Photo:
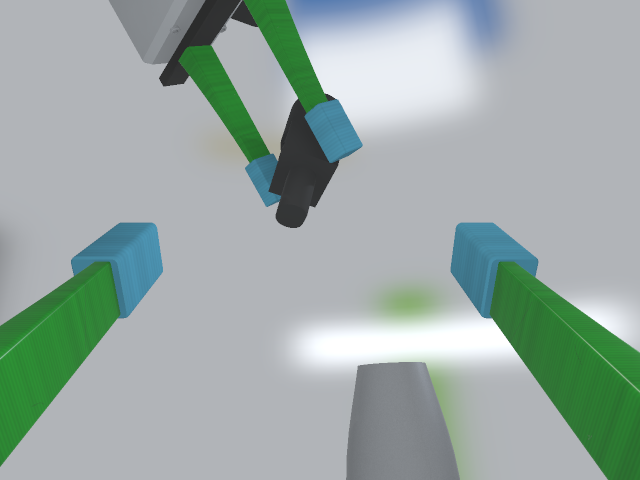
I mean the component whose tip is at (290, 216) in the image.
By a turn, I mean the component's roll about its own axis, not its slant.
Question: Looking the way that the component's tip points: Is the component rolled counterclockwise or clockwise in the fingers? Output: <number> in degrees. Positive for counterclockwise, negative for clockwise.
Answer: -22.2

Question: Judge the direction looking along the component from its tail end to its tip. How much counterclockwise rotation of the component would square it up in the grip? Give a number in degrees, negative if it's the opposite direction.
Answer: 22.2

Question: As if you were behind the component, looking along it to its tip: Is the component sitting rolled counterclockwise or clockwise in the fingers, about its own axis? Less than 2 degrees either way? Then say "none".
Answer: clockwise
